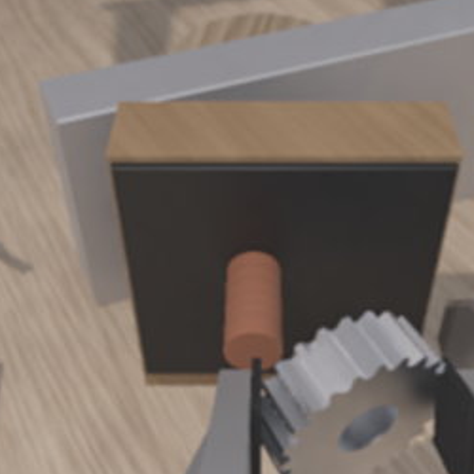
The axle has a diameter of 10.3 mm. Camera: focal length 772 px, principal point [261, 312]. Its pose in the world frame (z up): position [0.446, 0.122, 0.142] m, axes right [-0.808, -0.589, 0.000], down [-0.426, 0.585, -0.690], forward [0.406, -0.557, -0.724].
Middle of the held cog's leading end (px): [335, 382]
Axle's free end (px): [253, 352]
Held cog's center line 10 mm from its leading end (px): [366, 426]
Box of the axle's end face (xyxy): [224, 332, 282, 370]
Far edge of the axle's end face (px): [254, 370]
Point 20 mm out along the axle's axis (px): [252, 447]
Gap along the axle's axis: 0.74 cm
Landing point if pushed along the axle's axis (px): [332, 349]
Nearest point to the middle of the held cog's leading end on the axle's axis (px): [252, 385]
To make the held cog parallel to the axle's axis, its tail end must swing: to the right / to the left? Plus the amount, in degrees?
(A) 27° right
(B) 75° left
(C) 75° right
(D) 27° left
D
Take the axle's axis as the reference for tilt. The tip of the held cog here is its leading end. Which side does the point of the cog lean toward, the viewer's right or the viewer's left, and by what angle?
The viewer's left, 27°
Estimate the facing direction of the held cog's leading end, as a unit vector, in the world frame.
[0.89, -0.45, 0.01]
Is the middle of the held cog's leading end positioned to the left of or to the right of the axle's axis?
Right
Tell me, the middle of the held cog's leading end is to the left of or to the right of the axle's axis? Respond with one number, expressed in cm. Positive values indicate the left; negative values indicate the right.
-1.40
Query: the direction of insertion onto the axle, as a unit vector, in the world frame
[0.59, -0.81, 0.00]
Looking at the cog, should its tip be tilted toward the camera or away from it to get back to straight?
away
